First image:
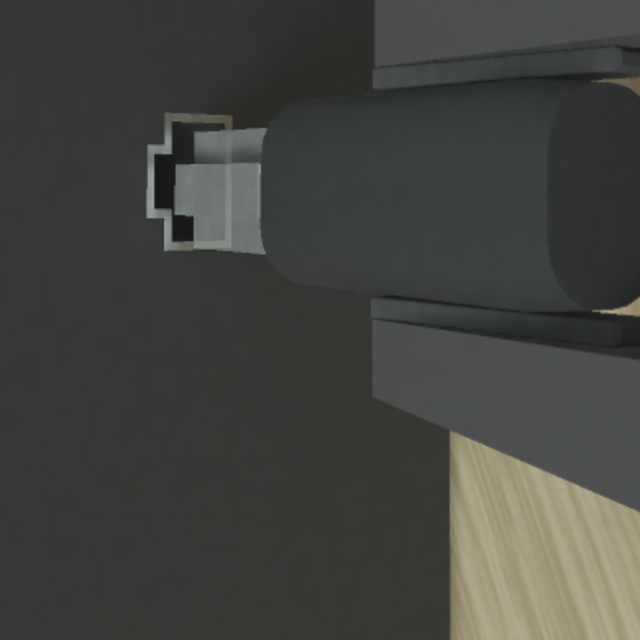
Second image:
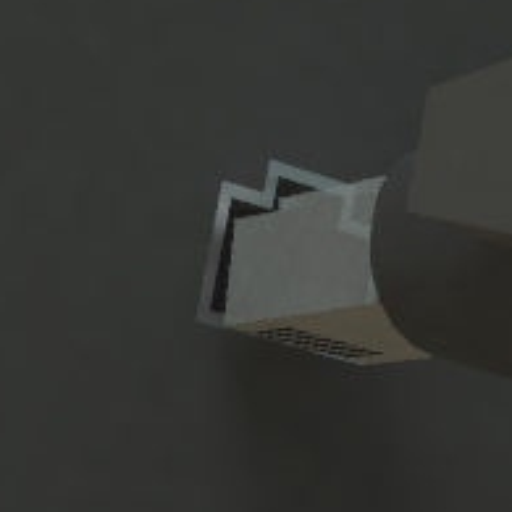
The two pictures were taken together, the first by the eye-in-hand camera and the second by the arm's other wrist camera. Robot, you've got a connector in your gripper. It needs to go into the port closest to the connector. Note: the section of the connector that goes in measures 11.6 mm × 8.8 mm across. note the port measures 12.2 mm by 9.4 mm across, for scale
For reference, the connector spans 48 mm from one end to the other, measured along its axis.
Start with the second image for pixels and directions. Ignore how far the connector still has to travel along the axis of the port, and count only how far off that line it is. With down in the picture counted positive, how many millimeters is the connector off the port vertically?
1 mm
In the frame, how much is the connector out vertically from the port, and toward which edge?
1 mm, toward the bottom edge
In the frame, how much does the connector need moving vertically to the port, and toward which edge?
1 mm, toward the top edge
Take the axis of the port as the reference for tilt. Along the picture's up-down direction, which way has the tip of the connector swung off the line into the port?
Downward
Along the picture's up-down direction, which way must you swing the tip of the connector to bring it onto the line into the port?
Upward
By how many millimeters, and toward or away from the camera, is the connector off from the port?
1 mm toward the camera.
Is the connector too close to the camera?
Yes.
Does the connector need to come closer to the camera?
No.
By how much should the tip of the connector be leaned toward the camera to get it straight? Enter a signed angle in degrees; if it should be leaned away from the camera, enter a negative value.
-2°
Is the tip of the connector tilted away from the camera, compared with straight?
No
